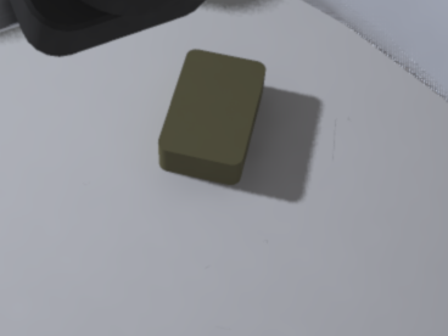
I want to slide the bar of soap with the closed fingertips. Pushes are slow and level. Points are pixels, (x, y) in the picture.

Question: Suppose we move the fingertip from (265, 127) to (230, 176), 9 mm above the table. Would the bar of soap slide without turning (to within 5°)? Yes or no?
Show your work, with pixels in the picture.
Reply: In the picture, it goes mostly down.
The center of mass is at (213, 115). Projected to the push's height, it's at (212, 119).
The push's line passes right of the center of mass.
Pushing down, right of the center of mass, turns it clockwise.
Answer: No
